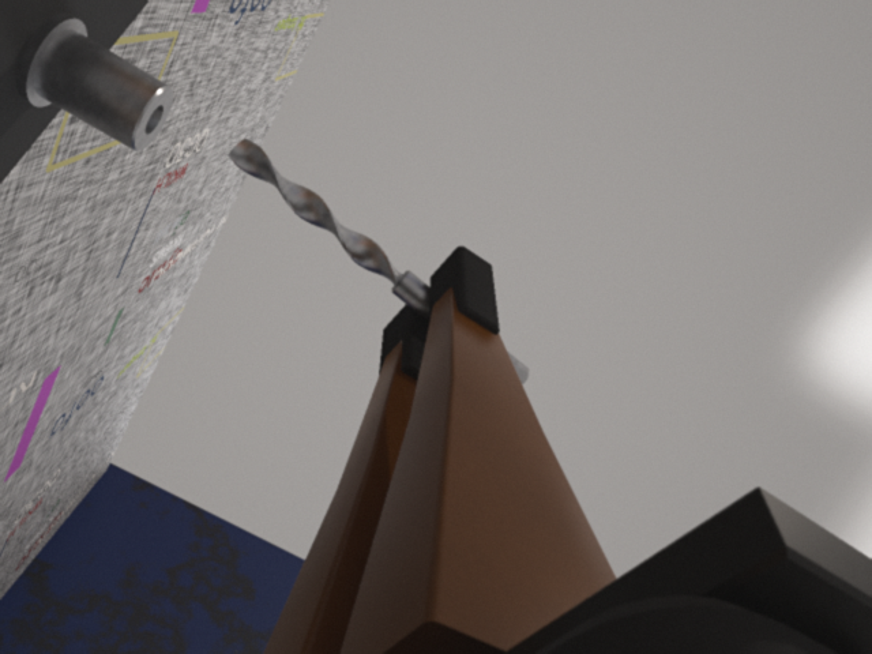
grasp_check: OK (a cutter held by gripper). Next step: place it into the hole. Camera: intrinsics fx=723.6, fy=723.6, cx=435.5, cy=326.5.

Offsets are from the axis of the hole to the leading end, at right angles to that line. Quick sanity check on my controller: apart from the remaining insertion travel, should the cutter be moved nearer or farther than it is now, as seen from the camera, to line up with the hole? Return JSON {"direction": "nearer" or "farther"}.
{"direction": "nearer"}
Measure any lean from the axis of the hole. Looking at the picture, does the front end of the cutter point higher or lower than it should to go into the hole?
higher
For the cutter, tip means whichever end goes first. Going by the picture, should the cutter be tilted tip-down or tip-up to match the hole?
tip-down
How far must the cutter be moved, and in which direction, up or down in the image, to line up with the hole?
3.5 mm down
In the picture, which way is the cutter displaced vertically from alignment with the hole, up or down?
Up
